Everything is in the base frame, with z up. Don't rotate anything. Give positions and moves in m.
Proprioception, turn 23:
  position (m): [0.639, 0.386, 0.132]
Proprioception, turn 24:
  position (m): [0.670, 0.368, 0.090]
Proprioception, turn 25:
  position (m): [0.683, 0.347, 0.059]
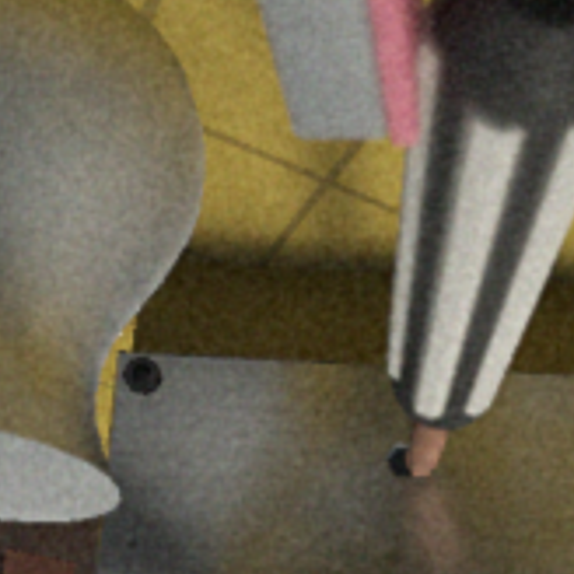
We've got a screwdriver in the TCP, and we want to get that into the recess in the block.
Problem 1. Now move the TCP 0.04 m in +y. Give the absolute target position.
[0.683, 0.387, 0.059]

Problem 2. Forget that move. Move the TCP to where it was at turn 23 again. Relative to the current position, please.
[-0.044, 0.039, 0.073]
